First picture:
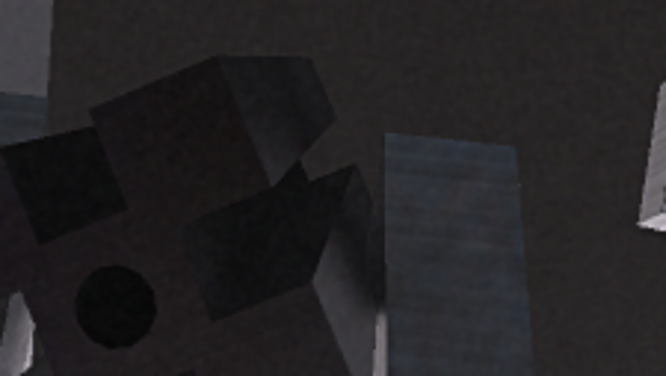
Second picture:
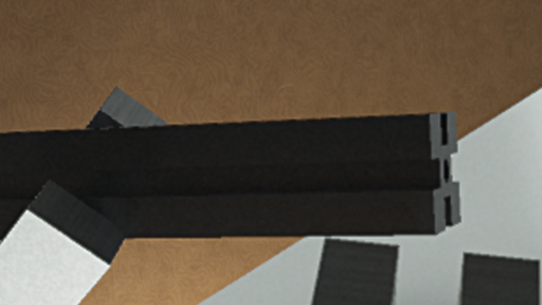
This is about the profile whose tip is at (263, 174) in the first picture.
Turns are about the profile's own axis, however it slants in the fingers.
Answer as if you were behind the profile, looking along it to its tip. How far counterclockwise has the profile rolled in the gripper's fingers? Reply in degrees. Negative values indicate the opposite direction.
29
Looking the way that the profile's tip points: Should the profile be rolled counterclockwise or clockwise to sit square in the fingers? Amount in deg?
Clockwise, 29 degrees
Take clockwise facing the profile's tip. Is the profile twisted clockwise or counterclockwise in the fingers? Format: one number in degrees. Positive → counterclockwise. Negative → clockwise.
-29
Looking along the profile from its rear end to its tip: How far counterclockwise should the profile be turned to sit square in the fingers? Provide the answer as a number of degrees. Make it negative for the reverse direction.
-29
